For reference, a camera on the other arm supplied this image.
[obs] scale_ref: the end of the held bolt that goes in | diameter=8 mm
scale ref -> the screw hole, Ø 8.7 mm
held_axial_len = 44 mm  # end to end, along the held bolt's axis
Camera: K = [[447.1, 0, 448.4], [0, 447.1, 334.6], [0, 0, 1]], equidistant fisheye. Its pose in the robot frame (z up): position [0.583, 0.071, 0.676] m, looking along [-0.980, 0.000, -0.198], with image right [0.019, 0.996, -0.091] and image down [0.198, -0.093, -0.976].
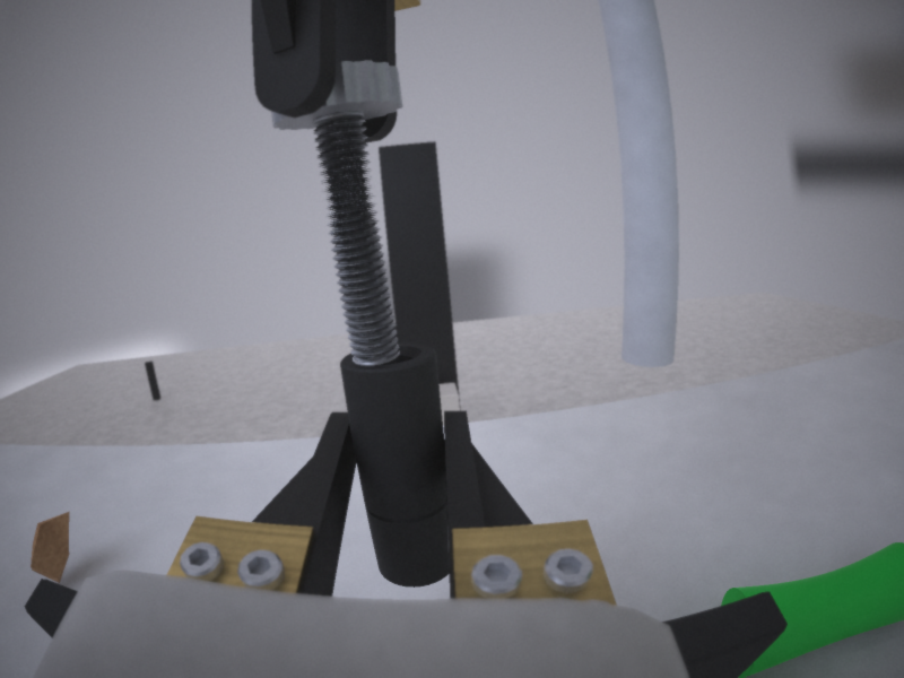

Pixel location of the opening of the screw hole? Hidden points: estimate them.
(387, 354)
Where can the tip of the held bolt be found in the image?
(376, 357)
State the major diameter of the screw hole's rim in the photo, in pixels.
51 px
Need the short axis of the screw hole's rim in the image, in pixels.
13 px
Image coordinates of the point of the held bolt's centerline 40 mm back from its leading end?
(336, 103)
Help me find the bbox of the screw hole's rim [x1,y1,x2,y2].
[362, 348, 413, 362]
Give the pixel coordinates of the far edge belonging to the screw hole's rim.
(386, 348)
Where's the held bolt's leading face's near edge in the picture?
(377, 366)
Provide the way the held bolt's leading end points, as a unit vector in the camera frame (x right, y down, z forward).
[0.12, 0.93, 0.35]
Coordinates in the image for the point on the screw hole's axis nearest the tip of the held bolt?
(387, 351)
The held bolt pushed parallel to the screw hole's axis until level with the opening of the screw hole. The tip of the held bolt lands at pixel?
(377, 360)
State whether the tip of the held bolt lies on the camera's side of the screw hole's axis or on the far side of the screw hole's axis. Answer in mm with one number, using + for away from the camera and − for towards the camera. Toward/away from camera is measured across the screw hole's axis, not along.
-3
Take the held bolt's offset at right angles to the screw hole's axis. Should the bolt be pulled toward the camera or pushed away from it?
pushed
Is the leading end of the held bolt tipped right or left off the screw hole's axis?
right
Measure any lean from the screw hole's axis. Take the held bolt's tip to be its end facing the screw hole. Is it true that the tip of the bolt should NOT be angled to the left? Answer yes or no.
no
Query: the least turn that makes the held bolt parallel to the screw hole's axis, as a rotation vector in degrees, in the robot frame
[-2, -7, 0]
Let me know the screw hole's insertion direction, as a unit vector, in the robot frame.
[-0.03, -0.01, -1.00]
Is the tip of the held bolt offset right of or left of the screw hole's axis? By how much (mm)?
left, 2 mm
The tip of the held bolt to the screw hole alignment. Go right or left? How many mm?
right, 2 mm
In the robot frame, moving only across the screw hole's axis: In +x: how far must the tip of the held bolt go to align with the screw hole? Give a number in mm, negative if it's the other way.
-3
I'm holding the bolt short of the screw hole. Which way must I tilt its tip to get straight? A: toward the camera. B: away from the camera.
A
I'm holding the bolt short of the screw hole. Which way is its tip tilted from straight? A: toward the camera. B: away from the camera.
B
